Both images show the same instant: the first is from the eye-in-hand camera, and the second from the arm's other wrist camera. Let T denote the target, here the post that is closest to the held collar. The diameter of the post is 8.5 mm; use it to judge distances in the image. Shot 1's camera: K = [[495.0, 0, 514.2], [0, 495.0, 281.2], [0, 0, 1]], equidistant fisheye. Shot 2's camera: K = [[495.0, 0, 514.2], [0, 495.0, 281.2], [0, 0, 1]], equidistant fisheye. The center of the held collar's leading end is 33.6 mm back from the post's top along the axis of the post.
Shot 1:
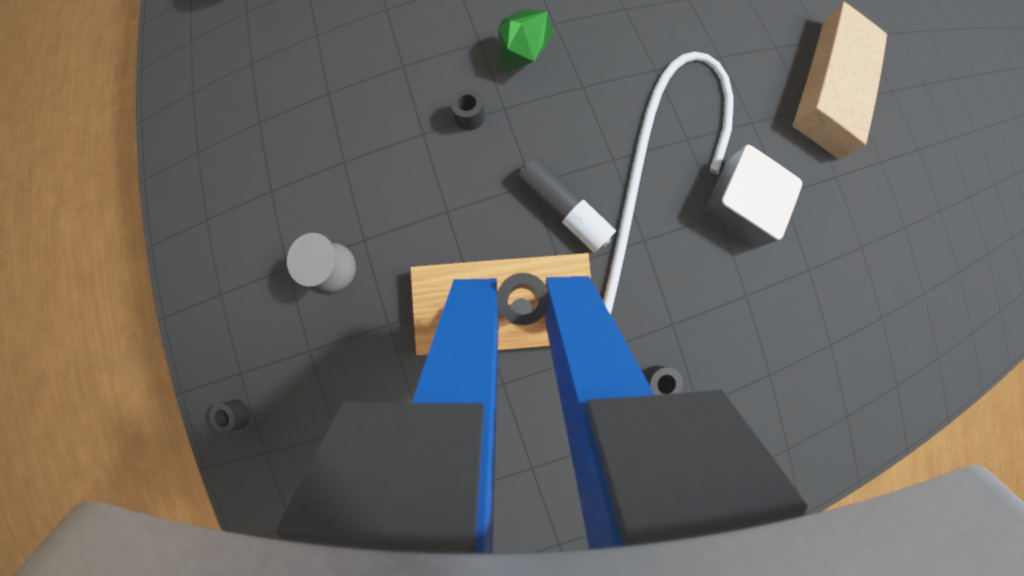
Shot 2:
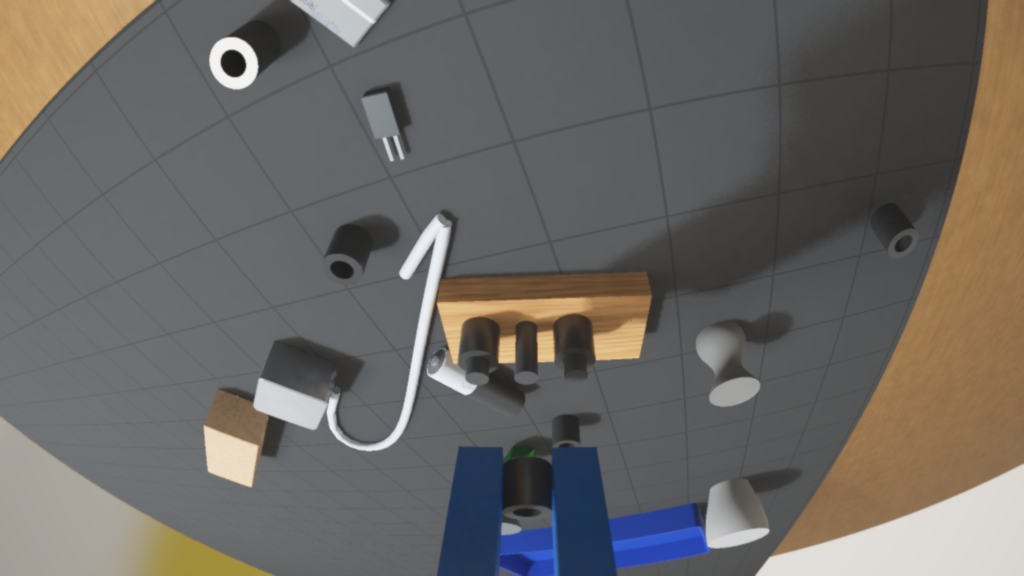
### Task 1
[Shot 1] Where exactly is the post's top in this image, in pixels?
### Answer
[521, 308]

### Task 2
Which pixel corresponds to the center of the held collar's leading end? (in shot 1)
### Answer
[521, 302]

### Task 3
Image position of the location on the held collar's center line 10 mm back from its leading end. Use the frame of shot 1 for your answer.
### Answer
[522, 300]

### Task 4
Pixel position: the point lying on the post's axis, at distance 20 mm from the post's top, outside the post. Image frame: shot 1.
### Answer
[522, 306]

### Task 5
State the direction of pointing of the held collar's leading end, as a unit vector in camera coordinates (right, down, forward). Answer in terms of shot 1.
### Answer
[-0.01, 0.10, 0.99]

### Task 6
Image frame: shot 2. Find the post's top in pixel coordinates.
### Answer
[526, 378]

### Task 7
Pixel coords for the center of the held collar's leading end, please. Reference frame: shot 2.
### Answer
[527, 465]

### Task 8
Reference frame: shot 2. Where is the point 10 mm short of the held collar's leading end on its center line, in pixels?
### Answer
[527, 494]

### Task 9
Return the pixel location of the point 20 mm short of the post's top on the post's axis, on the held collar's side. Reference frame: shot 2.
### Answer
[526, 427]

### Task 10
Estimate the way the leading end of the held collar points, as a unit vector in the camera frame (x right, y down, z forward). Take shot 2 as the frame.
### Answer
[0.02, -0.71, 0.70]

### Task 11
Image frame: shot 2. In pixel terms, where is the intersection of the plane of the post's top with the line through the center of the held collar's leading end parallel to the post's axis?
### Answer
[527, 378]

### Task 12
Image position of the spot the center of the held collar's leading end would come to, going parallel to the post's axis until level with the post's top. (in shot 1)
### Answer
[519, 307]

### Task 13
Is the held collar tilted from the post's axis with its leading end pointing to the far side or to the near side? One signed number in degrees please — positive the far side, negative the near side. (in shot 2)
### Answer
0

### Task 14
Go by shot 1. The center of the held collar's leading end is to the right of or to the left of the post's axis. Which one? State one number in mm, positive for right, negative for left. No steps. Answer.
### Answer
-0.5

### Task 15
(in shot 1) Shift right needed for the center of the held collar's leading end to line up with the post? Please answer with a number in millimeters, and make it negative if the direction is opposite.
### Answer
0.5
